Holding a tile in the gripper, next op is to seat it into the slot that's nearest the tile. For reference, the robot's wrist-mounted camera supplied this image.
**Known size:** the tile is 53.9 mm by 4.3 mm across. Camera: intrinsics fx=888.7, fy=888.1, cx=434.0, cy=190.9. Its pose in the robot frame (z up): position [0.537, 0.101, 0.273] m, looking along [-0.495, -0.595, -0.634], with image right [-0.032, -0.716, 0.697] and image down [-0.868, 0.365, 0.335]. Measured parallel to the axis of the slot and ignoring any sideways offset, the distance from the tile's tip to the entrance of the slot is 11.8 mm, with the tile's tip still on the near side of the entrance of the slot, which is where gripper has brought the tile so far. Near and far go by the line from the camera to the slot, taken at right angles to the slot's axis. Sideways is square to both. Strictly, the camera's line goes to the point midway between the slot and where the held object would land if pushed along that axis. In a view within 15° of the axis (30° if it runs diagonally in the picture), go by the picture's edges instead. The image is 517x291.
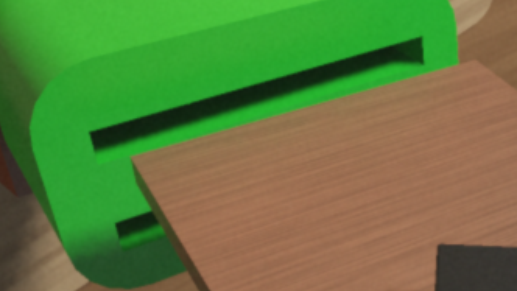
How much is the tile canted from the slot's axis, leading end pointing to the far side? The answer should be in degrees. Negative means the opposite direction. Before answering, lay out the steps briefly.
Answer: If it were straight, the tile would be seen about 34° from end-on
It's seen about 39° from end-on
Its tail end leans 39 - 34 = 5° to the far side, so its leading end points to the near side
Answer: -5
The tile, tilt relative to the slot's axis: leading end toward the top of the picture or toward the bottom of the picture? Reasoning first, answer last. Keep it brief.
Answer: Leading end at [318, 115]
30 mm back along its center line: [426, 228]
If it were straight, that would be at [432, 201]
The difference has a component of 25.9 px toward the bottom of the picture
At about 8.28 px/mm, that's 25.9 / 8.28 = 3.1 mm
Its tail end leans asin(3.1 / 30) = 6° that way, so its leading end points toward the top of the picture
Answer: up
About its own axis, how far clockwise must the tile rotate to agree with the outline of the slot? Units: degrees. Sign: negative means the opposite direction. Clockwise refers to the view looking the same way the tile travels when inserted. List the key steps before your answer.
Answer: Across its leading end, its midline runs from [132, 169] to [474, 71]
Matched to the slot, that would run from [133, 171] to [474, 69]
So it's rolled about 1° clockwise
Answer: -1
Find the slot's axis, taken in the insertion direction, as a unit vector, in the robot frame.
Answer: [0.01, -0.19, -0.98]
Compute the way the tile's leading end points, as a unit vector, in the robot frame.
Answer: [0.13, -0.21, -0.97]
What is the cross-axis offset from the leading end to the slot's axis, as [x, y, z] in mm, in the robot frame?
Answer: [-0.4, 1.9, -0.4]
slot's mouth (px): [273, 95]
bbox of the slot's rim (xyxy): [88, 35, 424, 164]
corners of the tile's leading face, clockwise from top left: [129, 155], [474, 59], [473, 83], [135, 182]
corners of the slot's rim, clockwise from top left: [88, 131], [422, 35], [424, 65], [98, 164]
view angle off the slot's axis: 31°
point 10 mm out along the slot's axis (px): [302, 117]
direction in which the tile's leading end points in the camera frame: [-0.53, -0.52, 0.68]
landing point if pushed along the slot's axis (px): [284, 89]
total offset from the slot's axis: 1.9 mm
